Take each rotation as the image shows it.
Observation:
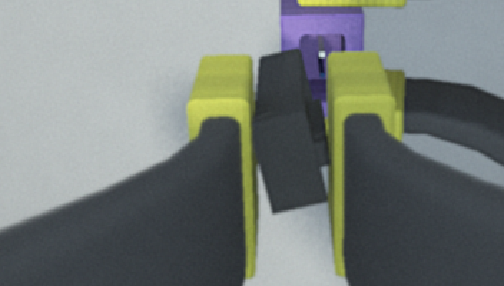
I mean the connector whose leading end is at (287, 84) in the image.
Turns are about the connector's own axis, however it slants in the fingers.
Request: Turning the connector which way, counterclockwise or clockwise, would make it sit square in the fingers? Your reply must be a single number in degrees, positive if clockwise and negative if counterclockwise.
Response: 12
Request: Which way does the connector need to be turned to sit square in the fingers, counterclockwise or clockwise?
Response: Clockwise
